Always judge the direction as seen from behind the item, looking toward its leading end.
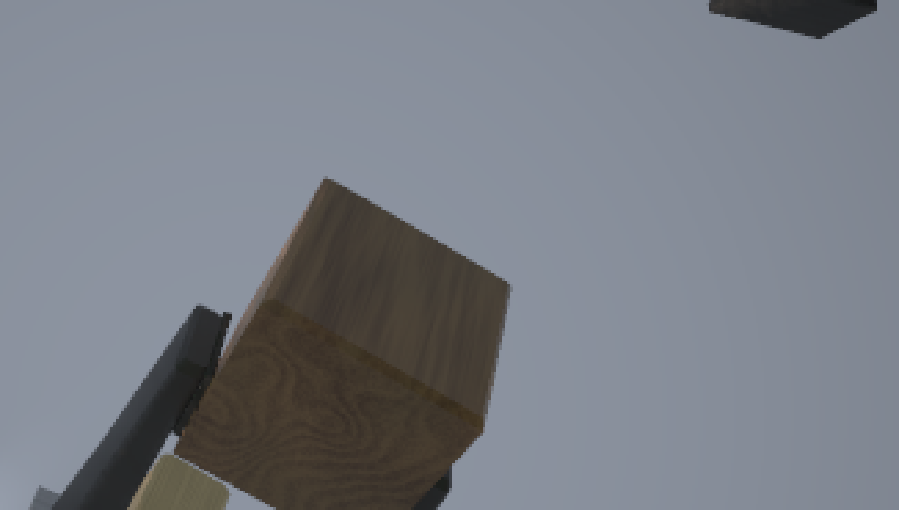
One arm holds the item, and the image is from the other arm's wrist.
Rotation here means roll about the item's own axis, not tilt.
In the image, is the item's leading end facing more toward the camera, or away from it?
Toward

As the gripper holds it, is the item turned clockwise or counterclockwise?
Counterclockwise
